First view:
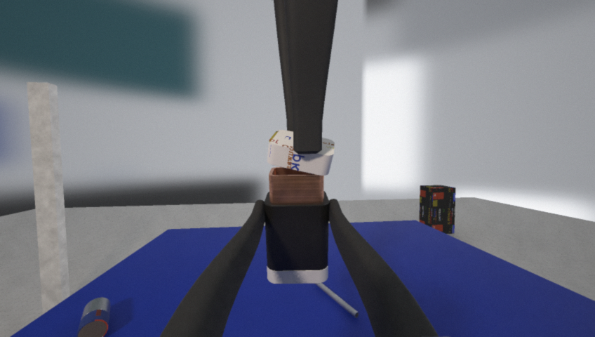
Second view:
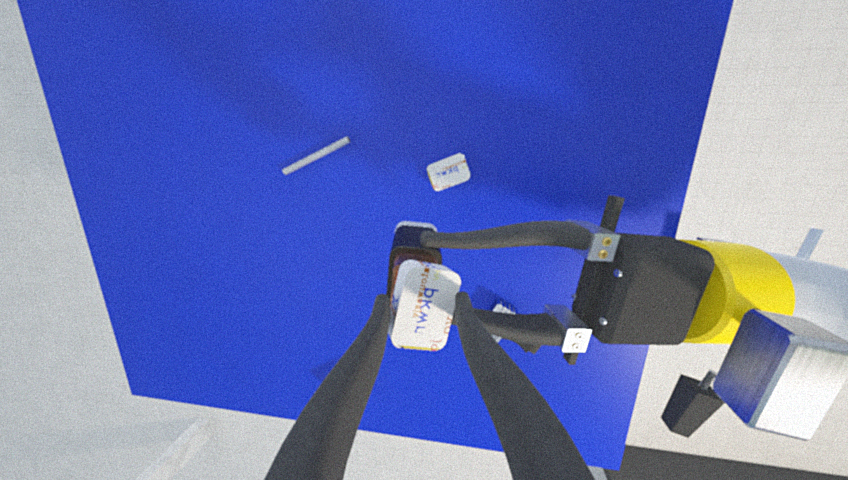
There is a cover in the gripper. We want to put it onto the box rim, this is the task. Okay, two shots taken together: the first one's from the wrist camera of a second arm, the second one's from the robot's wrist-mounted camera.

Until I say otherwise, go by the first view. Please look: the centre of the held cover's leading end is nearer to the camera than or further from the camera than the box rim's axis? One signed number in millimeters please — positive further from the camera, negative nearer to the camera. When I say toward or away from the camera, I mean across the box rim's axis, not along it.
-2.7
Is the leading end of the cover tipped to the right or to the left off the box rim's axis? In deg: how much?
left, 9°
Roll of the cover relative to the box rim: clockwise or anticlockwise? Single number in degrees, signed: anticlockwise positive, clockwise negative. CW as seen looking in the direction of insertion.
-9
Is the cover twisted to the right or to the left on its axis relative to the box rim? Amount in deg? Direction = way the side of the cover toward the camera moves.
left, 9°
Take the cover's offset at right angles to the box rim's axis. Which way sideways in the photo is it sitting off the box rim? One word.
right
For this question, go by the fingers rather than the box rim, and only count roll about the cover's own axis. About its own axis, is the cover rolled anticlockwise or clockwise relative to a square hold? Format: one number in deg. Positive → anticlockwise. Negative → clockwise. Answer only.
-15
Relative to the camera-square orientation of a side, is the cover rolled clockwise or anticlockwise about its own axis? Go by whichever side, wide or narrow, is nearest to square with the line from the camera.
clockwise
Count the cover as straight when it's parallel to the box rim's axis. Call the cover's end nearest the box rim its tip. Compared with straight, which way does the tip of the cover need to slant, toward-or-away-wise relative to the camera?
Toward the camera
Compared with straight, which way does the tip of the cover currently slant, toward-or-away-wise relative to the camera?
Away from the camera
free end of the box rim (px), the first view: [296, 170]
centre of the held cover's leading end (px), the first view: [299, 160]
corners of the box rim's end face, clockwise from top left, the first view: [271, 167], [320, 166], [324, 175], [267, 175]
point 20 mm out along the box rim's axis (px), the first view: [295, 142]
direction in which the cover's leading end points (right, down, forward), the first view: [-0.15, 0.86, 0.48]
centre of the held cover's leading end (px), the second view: [418, 299]
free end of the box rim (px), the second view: [413, 296]
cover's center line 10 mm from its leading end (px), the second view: [424, 306]
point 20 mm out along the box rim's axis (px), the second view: [412, 316]
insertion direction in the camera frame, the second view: [-0.02, -0.30, 0.95]
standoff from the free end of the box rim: 7.6 mm
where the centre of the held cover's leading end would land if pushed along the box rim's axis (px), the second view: [418, 293]
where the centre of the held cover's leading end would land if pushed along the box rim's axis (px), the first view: [299, 171]
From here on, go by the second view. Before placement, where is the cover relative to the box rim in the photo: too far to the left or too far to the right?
It's too far to the right.
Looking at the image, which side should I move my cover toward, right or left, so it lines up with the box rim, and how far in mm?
Left, 2.9 mm
